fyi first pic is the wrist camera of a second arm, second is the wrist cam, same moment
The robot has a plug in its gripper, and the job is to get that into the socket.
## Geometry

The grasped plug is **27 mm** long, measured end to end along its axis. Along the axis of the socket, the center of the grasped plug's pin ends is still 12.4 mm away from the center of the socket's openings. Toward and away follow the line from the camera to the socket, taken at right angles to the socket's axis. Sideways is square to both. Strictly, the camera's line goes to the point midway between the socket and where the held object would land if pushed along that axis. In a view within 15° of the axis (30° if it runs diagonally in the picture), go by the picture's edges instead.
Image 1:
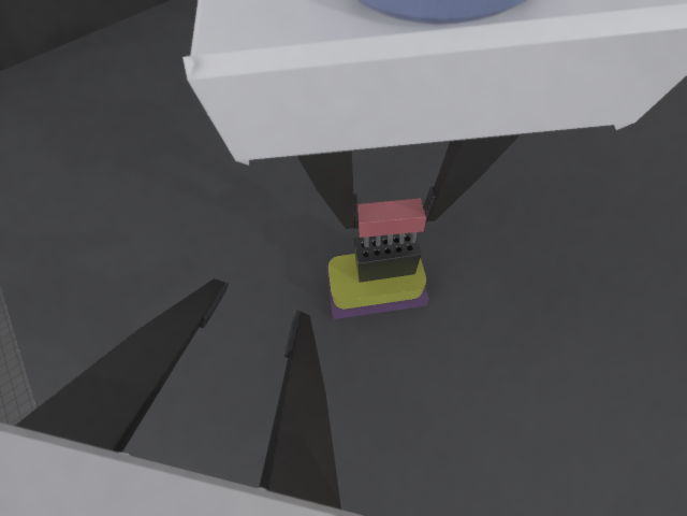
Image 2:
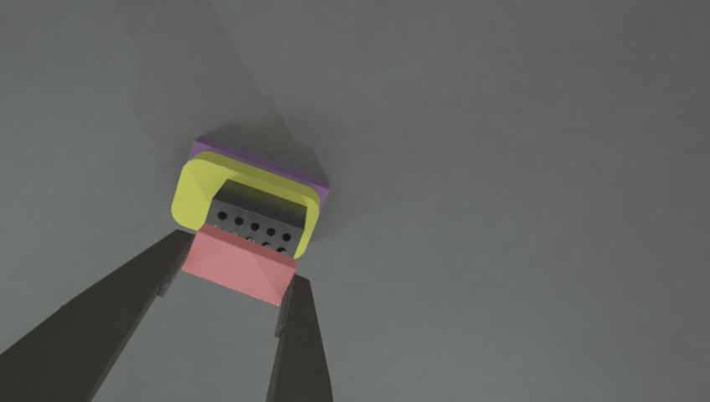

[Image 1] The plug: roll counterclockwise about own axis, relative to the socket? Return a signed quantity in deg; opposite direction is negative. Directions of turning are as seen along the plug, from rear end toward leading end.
-4

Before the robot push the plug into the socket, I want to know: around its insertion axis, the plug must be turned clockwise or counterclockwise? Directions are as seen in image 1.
Counterclockwise

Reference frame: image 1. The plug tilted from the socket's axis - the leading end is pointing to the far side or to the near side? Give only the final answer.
near side

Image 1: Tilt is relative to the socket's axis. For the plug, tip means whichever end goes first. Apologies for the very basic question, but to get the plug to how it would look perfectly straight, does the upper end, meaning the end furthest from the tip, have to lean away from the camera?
No

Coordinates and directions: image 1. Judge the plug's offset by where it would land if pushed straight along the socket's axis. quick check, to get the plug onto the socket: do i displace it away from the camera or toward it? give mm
away from the camera, 1.6 mm

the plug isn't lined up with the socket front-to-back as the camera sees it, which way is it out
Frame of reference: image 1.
forward, toward the camera

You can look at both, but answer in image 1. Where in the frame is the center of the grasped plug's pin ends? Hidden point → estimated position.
[388, 239]

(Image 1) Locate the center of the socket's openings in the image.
[386, 246]

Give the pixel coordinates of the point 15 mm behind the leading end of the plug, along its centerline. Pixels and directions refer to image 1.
[389, 224]

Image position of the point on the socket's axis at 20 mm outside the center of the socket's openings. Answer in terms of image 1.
[388, 231]

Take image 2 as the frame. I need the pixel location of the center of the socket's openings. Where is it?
[252, 234]

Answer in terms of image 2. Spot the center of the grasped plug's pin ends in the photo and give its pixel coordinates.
[247, 249]

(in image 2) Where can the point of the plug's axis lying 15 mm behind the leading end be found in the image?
[243, 259]

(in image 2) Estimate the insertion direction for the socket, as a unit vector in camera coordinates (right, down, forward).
[-0.06, -0.33, 0.94]

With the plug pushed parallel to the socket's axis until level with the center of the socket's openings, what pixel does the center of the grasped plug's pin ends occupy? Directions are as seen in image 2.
[252, 237]

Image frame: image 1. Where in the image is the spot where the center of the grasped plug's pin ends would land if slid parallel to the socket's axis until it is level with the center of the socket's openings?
[387, 248]

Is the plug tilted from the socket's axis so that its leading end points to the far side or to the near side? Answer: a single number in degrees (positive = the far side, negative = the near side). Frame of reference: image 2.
+9
